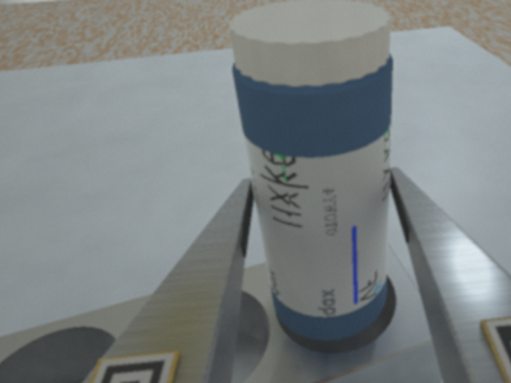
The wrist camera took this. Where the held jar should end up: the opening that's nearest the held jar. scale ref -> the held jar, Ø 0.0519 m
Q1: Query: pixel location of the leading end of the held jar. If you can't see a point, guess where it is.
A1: [329, 292]
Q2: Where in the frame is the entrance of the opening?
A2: [335, 297]
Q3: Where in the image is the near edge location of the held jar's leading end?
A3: [332, 338]
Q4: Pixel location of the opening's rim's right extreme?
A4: [395, 292]
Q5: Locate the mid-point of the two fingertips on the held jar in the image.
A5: [321, 177]
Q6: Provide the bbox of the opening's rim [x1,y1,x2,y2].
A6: [274, 253, 396, 353]
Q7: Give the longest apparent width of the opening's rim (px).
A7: 122
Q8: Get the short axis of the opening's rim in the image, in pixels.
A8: 100
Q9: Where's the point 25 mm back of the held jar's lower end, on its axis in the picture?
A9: [327, 252]
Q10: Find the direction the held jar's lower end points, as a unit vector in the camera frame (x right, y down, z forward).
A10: [0.03, 0.85, 0.53]
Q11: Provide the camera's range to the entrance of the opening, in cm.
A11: 21.0 cm
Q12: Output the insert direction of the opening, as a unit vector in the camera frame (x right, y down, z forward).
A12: [0.03, 0.85, 0.53]
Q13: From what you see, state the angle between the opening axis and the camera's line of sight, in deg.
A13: 39.3
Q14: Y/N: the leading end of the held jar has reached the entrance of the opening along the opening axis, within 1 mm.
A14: Yes
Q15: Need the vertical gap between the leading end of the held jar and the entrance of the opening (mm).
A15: 0.6
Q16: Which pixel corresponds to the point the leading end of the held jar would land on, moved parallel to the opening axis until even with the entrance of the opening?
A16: [329, 293]
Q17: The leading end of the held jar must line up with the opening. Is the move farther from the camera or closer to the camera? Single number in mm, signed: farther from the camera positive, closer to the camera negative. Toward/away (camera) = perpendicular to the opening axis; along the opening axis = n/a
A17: -2.7
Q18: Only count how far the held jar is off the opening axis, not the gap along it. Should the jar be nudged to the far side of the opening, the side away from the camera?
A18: No
